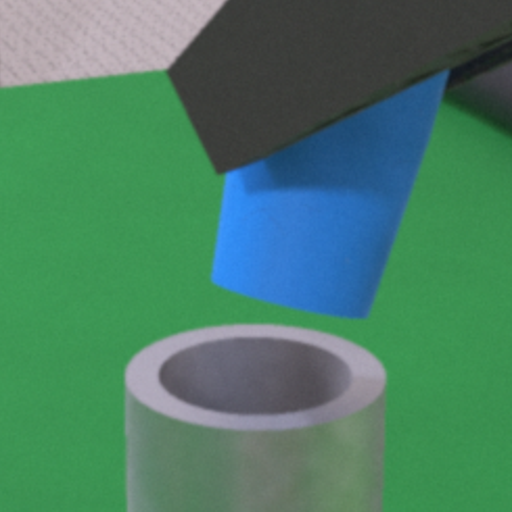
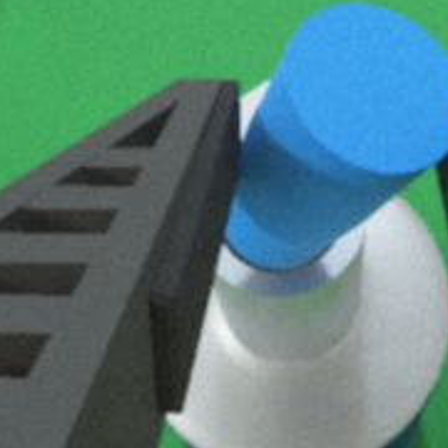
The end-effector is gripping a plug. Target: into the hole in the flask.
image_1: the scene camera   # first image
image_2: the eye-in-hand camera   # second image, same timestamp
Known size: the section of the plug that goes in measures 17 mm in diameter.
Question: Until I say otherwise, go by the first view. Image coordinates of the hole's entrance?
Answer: [255, 374]
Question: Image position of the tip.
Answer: [289, 297]
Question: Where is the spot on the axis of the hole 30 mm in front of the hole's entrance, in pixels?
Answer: [256, 53]
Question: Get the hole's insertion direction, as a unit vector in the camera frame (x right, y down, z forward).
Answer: [0.02, 0.93, 0.36]
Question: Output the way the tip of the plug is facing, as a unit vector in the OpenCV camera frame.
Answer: [-0.22, 0.97, 0.11]
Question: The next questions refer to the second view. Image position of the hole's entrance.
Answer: [280, 210]
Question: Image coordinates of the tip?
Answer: [274, 213]
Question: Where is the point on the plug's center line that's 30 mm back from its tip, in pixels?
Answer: [365, 98]
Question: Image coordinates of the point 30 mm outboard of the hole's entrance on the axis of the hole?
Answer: [265, 96]
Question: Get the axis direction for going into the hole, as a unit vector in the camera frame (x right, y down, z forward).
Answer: [0.00, 0.55, 0.83]
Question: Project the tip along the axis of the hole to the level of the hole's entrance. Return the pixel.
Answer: [278, 239]
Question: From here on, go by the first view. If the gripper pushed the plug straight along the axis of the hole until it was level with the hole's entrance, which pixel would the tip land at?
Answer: [288, 387]
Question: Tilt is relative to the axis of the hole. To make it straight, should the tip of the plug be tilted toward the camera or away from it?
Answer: The tip should be tilted 16° away from the camera.
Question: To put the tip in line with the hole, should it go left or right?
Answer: Left
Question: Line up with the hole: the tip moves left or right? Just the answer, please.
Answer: Left
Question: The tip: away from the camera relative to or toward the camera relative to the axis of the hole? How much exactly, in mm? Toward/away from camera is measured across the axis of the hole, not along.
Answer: Toward, 2.7 mm
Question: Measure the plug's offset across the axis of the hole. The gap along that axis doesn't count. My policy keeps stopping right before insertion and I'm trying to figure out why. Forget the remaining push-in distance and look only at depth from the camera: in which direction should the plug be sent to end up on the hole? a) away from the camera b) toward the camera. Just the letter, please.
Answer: a
